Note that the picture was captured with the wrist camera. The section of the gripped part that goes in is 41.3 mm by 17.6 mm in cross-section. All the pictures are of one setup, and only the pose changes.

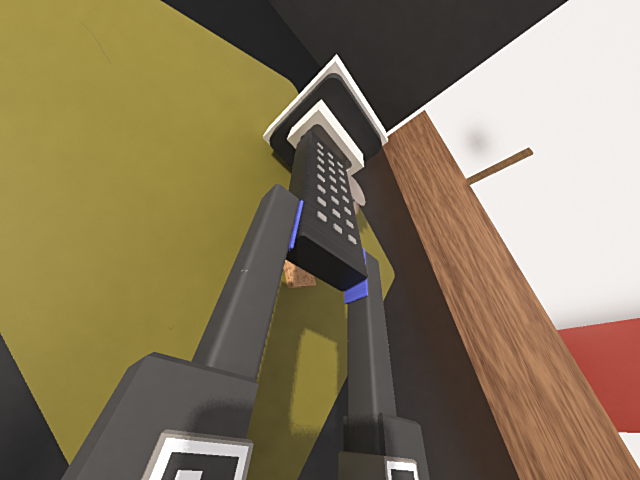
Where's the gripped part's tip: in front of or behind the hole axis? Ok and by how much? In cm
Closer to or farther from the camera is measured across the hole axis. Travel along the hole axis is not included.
0.1 cm behind
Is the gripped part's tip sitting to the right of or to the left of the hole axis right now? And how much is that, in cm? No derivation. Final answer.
0.4 cm left
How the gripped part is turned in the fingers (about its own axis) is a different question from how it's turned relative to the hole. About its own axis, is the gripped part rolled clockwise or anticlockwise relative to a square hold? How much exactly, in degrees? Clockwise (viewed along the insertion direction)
0.1 deg anticlockwise
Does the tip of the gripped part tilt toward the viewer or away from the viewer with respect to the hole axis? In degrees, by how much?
4.4 deg away
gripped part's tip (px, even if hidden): (321, 155)
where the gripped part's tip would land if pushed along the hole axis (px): (321, 154)

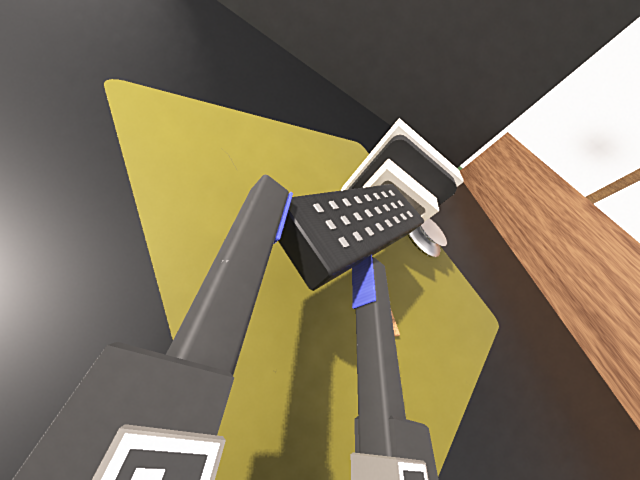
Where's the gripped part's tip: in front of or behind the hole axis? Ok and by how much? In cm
0.2 cm in front
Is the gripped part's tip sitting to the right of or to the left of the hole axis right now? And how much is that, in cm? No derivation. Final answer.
0.2 cm right
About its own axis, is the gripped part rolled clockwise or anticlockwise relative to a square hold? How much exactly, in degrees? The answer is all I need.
16.9 deg anticlockwise
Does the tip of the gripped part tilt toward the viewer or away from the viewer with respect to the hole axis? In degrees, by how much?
22.1 deg away
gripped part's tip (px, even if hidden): (400, 208)
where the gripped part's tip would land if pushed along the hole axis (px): (400, 201)

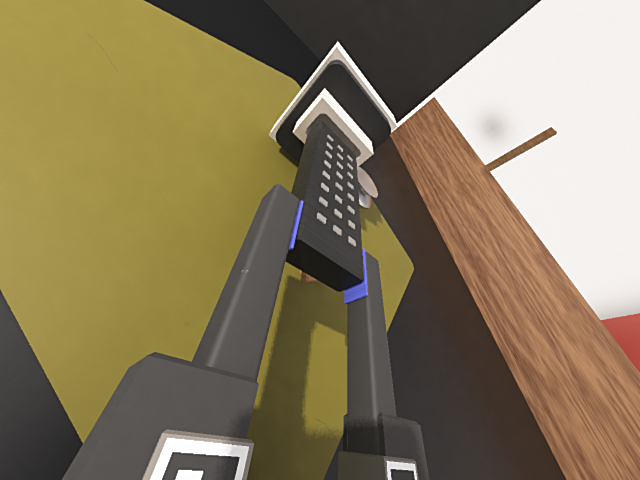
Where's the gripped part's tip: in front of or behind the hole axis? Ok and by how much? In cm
0.2 cm behind
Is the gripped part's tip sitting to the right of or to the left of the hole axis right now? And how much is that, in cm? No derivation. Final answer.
0.1 cm left
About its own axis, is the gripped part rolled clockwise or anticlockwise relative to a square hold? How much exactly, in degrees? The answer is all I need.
0.0 deg
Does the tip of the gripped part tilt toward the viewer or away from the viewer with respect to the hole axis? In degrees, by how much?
0.3 deg toward
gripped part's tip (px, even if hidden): (332, 146)
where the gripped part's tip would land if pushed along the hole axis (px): (332, 145)

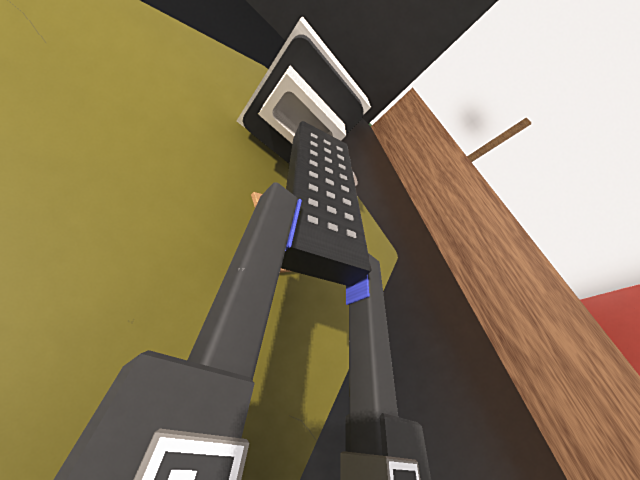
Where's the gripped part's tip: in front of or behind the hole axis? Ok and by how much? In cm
1.1 cm behind
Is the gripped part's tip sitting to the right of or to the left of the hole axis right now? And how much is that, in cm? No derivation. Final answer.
1.4 cm right
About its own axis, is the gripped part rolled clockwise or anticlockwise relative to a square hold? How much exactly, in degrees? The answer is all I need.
15.9 deg anticlockwise
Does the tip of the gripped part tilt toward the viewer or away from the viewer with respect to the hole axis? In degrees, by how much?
1.2 deg toward
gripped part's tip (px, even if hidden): (320, 142)
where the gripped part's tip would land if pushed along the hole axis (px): (320, 141)

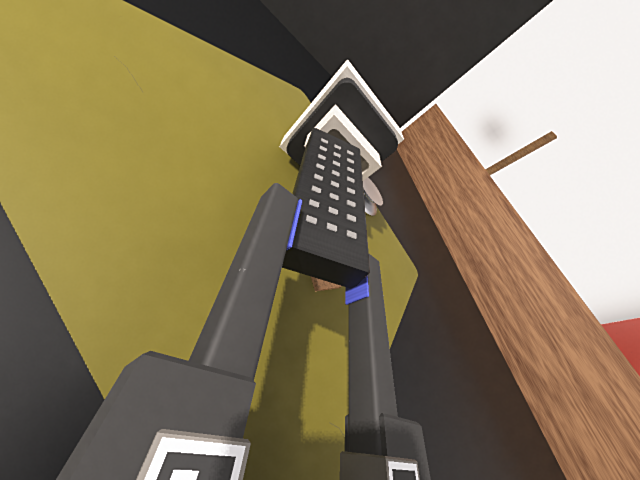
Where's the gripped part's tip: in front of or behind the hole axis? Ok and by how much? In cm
0.8 cm in front
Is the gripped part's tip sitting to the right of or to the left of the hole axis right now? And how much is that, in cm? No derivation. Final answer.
0.9 cm left
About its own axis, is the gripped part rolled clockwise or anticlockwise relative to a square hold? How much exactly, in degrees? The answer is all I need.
20.5 deg anticlockwise
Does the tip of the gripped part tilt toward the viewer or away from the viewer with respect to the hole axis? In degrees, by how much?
0.4 deg toward
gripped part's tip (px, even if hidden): (333, 147)
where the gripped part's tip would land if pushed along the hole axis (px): (333, 146)
